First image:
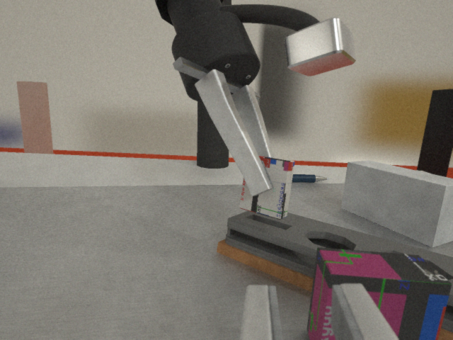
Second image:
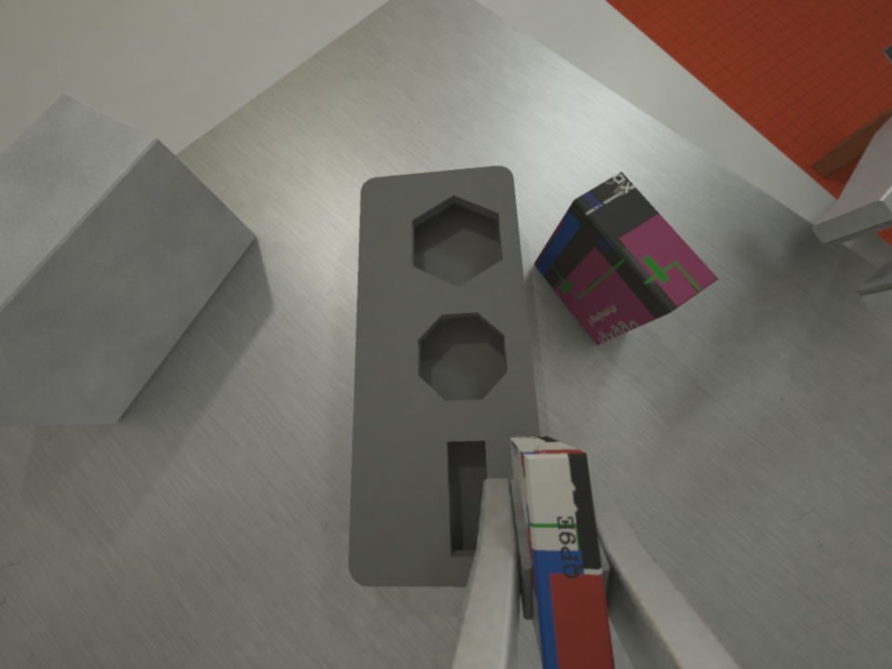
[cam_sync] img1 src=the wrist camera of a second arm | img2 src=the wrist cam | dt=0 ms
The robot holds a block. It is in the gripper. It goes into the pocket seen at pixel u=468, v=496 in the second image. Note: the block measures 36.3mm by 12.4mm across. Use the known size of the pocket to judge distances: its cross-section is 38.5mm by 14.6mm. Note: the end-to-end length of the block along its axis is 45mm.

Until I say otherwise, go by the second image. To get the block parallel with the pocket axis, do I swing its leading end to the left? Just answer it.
Yes
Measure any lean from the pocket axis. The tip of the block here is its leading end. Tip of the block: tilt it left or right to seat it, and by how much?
Left by 2°
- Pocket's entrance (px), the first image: (268, 221)
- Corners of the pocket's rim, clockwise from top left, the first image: (245, 217), (253, 214), (292, 225), (286, 230)
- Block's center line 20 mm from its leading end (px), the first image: (265, 188)
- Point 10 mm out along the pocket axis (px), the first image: (270, 210)
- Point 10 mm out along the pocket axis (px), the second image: (467, 504)
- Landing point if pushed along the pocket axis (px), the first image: (260, 228)
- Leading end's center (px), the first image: (262, 212)
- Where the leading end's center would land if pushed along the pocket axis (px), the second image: (527, 486)
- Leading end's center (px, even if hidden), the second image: (534, 495)
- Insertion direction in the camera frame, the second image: [0.09, 0.24, 0.97]
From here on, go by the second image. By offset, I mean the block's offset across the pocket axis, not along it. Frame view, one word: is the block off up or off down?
up
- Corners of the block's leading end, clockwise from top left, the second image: (512, 439), (545, 438), (557, 557), (521, 556)
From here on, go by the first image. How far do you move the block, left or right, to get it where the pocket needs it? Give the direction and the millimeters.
6.0 mm right
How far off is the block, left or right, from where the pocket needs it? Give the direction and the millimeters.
6.0 mm left
